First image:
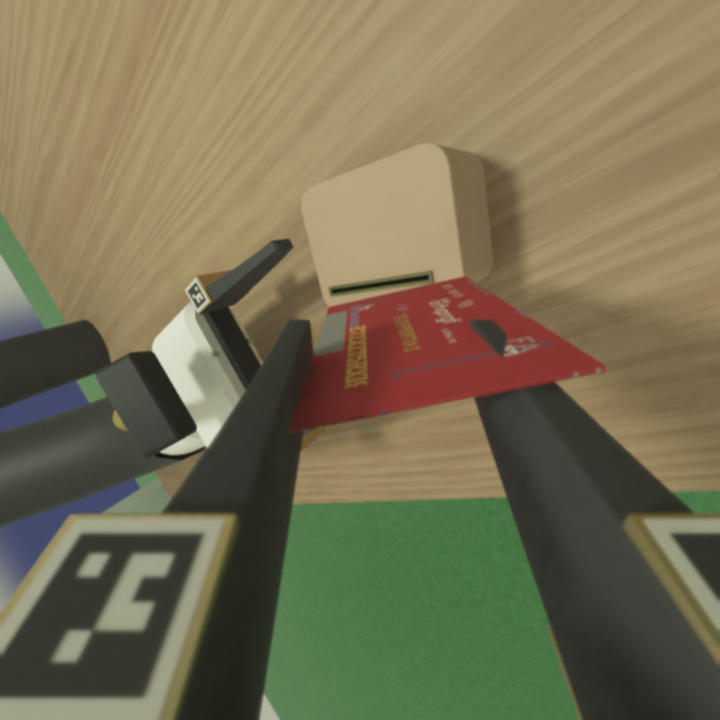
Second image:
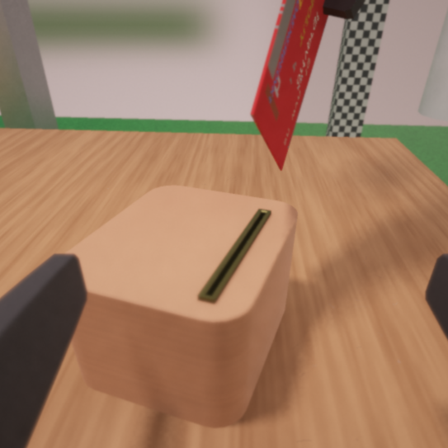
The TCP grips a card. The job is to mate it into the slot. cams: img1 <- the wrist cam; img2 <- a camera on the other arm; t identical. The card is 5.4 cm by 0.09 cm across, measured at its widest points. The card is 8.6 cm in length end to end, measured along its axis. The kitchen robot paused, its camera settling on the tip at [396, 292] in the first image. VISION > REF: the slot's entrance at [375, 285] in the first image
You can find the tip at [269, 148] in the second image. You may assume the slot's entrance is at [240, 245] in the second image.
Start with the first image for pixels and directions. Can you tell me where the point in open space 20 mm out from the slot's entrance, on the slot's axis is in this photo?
[351, 294]
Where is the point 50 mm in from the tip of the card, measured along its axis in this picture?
[413, 333]
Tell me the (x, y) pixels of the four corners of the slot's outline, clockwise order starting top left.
[332, 290], [426, 275], [427, 279], [332, 293]
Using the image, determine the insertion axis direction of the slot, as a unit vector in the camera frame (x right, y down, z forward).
[0.55, -0.36, 0.75]
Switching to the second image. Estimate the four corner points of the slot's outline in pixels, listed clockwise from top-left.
[261, 211], [265, 212], [212, 294], [205, 292]
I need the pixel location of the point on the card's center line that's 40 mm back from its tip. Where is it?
[306, 20]
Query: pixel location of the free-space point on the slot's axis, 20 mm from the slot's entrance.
[243, 184]
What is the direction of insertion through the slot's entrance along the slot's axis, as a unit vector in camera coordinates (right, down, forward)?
[-0.01, 0.79, 0.61]
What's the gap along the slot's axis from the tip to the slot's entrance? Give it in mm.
23.6 mm
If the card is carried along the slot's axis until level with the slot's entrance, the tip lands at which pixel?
[264, 215]
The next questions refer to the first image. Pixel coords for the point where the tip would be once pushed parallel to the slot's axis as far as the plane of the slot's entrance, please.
[421, 280]
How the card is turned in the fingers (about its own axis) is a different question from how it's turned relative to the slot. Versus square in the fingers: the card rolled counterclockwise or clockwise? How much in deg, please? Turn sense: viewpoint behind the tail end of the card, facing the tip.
Counterclockwise, 13°
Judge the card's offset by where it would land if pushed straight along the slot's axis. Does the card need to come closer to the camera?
No.
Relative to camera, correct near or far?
Far
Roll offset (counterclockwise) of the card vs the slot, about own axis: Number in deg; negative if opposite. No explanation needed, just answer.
-1
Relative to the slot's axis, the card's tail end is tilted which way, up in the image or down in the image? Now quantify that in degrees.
Down, 12°
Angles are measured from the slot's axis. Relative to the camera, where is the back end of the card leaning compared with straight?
Toward the camera
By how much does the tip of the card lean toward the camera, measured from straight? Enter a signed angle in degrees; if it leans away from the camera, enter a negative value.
-31°
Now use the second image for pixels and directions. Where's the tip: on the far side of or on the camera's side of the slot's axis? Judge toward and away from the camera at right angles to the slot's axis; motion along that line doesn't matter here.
Far side
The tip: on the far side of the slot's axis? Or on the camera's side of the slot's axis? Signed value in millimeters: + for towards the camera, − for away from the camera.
-22.7
